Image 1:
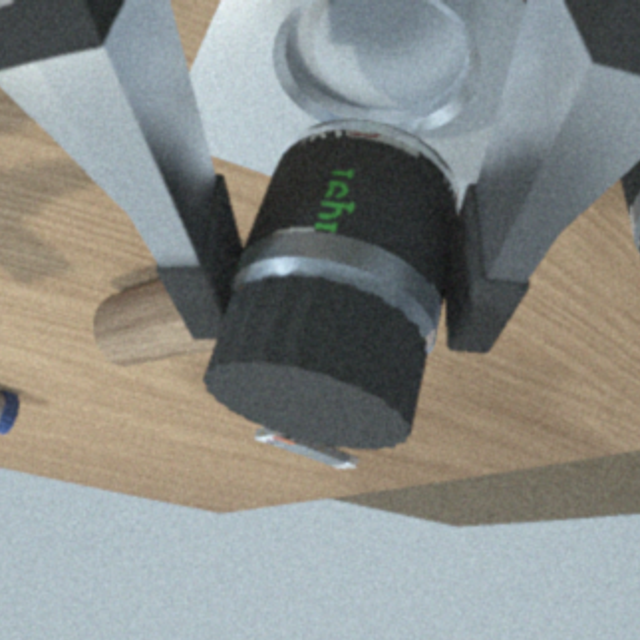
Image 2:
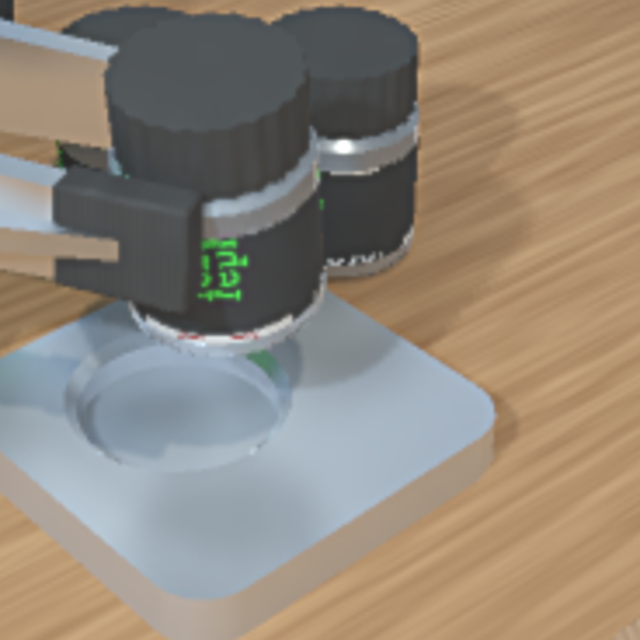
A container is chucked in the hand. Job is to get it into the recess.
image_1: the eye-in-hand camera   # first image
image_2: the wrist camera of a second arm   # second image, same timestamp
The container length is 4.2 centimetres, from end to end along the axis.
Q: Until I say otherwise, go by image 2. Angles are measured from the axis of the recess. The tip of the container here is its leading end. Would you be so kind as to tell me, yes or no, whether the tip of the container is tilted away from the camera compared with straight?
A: Yes

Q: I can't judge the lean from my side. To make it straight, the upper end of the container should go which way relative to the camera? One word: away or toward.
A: away

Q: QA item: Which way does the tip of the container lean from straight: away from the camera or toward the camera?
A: The tip leans 7° away from the camera.

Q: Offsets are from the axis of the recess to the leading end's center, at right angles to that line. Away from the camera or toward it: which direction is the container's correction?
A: Away from the camera.

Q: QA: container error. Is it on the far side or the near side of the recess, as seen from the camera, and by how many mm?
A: Near side, 3.0 mm

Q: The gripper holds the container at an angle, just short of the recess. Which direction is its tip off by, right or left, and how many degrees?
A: Right, 4 degrees

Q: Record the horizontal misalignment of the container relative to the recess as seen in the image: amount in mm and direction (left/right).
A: 7.8 mm right

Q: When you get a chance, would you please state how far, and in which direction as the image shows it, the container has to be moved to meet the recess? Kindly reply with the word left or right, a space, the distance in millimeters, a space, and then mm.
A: left 7.8 mm

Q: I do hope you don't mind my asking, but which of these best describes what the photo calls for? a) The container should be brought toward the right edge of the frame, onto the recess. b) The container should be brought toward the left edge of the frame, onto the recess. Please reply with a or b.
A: b
